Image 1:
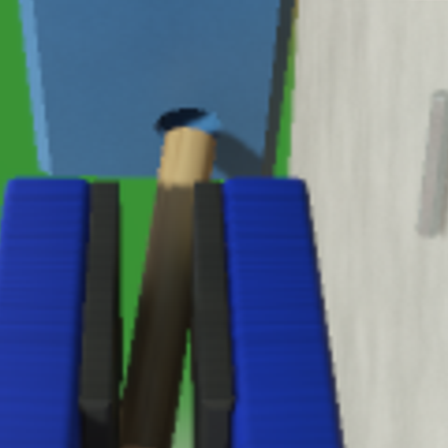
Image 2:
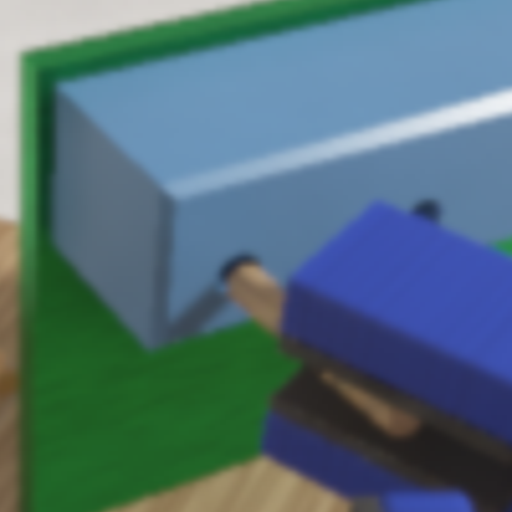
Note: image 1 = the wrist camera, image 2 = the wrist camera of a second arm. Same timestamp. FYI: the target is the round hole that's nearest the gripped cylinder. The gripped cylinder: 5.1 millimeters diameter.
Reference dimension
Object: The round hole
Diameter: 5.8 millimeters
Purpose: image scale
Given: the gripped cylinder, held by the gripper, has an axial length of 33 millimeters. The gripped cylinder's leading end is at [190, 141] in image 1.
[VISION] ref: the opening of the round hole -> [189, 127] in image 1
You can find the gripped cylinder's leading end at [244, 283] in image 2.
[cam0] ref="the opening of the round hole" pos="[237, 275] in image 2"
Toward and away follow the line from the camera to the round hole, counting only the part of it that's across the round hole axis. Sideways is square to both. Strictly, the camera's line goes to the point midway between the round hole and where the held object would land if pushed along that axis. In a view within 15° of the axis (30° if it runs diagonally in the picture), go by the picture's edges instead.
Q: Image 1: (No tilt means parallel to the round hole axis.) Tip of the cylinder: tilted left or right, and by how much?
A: Right by 6°
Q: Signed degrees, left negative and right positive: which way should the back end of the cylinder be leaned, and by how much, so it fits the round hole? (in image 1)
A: +6°
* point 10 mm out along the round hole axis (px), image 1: [186, 214]
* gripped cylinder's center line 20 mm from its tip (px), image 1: [162, 323]
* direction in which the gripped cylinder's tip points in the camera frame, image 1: [0.14, -0.78, 0.60]
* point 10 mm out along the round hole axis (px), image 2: [281, 317]
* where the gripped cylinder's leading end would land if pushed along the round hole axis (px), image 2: [237, 276]
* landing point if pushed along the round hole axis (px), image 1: [190, 127]
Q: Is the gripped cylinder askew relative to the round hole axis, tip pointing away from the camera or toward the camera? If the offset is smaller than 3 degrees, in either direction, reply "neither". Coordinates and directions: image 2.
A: away
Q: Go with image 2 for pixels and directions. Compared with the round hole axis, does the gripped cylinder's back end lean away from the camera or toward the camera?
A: toward
